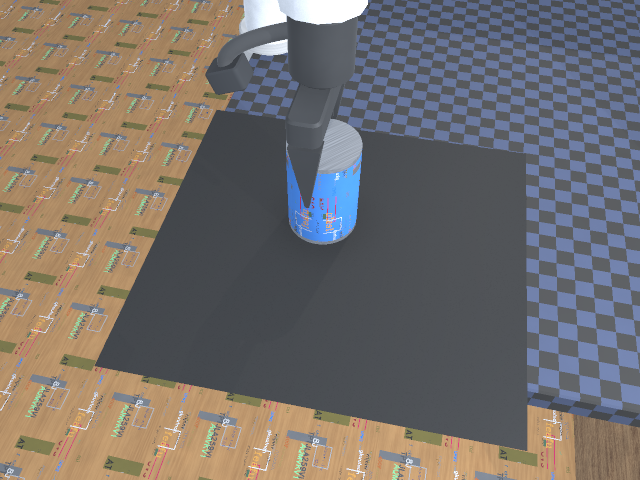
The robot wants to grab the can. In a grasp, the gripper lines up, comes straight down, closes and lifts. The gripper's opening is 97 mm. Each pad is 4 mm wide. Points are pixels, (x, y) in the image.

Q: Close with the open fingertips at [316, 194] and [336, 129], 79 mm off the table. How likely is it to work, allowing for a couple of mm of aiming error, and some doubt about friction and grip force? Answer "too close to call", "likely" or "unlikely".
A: likely
